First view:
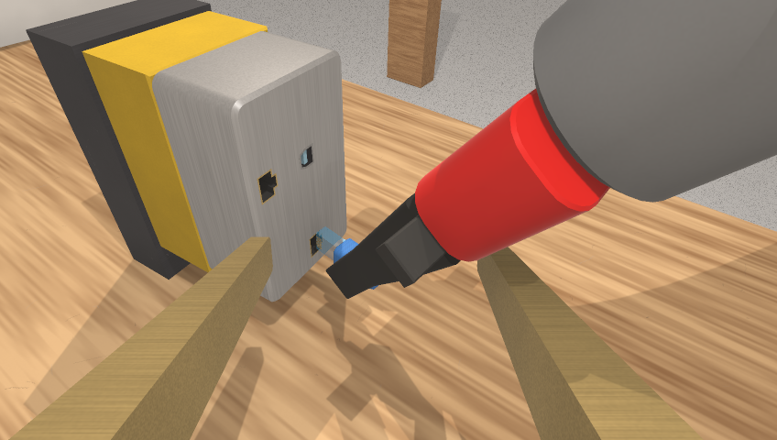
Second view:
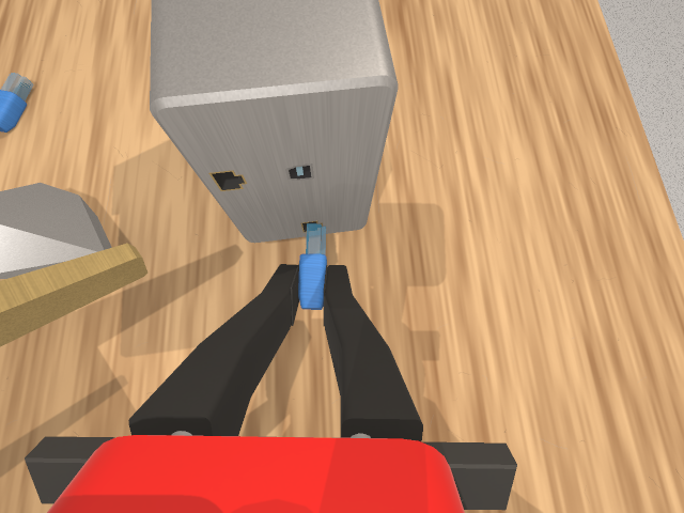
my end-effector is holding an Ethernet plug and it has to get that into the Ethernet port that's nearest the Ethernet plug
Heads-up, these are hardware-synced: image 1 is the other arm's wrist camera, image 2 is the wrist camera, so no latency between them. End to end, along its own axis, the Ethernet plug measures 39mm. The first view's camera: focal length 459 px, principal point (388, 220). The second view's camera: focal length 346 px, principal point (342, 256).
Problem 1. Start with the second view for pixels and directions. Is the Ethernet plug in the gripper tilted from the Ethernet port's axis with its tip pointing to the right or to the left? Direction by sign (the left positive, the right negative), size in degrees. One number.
-9
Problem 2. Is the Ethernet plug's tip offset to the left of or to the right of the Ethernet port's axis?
Right
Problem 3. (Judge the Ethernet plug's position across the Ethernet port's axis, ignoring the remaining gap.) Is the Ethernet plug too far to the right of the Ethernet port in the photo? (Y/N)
Y
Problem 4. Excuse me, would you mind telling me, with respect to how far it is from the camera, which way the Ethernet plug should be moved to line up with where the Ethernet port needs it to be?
Farther from the camera
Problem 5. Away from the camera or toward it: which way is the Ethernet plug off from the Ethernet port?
toward
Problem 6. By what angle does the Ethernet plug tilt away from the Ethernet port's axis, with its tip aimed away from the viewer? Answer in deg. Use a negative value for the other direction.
-3
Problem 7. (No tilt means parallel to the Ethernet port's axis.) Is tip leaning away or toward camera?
toward
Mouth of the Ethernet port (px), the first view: (315, 244)
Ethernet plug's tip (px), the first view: (320, 237)
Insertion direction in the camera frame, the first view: [-0.86, -0.36, 0.37]
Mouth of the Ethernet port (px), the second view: (310, 226)
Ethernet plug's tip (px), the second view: (314, 227)
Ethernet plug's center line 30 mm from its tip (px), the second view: (312, 288)
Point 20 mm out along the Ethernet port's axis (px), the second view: (314, 265)
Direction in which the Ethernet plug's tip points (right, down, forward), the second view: [0.02, -0.97, 0.23]
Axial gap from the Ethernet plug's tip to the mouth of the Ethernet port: 2.1 mm
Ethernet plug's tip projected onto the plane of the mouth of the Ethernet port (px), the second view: (314, 223)
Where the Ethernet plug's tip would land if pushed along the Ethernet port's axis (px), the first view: (317, 235)
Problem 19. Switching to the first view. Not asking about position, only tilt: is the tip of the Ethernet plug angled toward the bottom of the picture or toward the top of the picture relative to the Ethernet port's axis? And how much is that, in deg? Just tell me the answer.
Up, 9°
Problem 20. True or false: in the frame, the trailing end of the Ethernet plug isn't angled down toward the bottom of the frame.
False
